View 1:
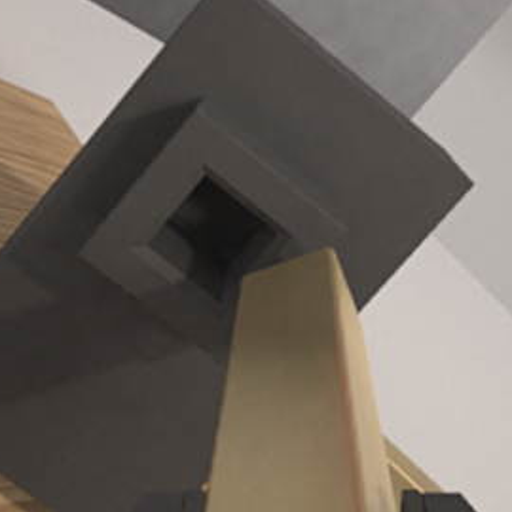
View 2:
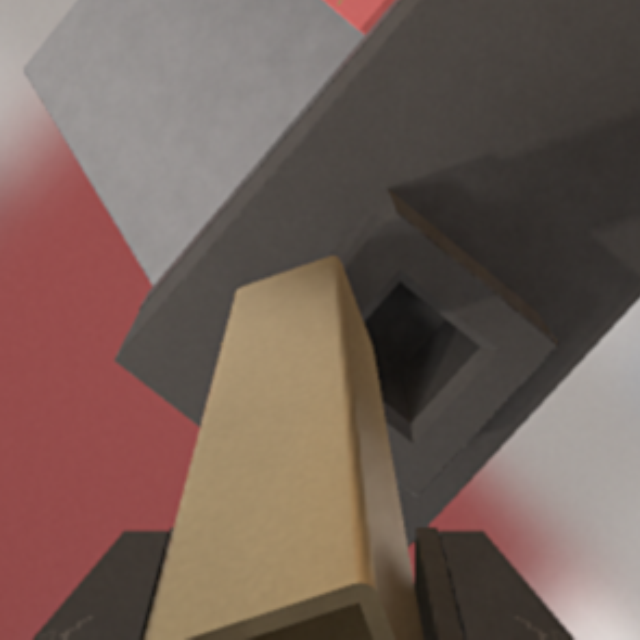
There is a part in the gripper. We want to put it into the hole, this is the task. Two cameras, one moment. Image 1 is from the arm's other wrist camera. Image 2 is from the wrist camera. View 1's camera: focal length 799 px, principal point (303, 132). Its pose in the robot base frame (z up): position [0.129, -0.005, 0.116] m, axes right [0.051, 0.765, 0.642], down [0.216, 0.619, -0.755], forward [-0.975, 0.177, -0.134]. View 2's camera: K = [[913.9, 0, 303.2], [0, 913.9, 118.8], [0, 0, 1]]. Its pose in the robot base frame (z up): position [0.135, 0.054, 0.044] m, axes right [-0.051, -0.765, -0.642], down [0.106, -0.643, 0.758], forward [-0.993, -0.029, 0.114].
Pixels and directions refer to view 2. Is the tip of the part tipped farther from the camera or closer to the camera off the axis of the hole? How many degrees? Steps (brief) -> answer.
Tip at (304, 322)
50 mm back along its center line: (299, 533)
If it were straight, that would be at (302, 546)
The difference has a component of 13.2 px closer to the camera
At about 11.33 px/mm, that's 13.2 / 11.33 = 1.2 mm
Its back end leans asin(1.2 / 50) = 1° that way, so its tip points farther from the camera
=> 1° farther

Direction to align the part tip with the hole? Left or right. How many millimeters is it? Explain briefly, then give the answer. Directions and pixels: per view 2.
Tip at (304, 322), hole at (406, 357)
Gap along the axis ≈ 6.7 mm
Pushed straight in, it lands at (304, 305)
Its miss has a component of 93.7 px left
Scale that way ≈ 6.96 px/mm
Offset = 93.7 / 6.96 = 13.5 mm
=> 13.5 mm right

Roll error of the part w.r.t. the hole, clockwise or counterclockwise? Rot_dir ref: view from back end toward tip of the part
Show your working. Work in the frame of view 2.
Across its tip, its midline runs from (252, 340) to (356, 304)
Matched to the hole, that would run from (269, 362) to (340, 281)
So it's rolled about 30° clockwise
=> clockwise

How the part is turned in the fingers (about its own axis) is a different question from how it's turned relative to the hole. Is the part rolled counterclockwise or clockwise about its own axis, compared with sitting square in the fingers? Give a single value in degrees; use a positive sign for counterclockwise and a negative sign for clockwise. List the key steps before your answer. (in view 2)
Across its tip, its midline runs from (252, 340) to (356, 304)
Square in the fingers, that would run from (249, 322) to (359, 322)
So it's rolled about 20° counterclockwise
=> +20

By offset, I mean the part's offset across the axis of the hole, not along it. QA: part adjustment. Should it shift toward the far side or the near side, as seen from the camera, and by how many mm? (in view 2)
Far side, 9.9 mm

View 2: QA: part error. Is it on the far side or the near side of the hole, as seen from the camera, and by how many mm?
Near side, 9.9 mm
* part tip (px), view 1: (302, 304)
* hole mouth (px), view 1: (211, 242)
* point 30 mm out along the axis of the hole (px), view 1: (185, 317)
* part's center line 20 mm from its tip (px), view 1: (303, 367)
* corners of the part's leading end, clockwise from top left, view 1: (240, 277), (332, 245), (364, 331), (274, 361)
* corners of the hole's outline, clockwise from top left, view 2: (401, 284), (482, 351), (412, 429), (330, 364)
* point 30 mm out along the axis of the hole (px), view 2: (435, 466)
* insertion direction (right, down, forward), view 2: [0.00, -0.15, 0.99]
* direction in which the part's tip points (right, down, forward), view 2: [0.01, -0.12, 0.99]
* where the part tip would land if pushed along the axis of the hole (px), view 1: (302, 288)

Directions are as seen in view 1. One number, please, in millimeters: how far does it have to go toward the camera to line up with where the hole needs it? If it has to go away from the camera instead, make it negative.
+5.5 mm

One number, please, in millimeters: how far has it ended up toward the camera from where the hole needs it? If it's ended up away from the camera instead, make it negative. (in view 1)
-5.5 mm
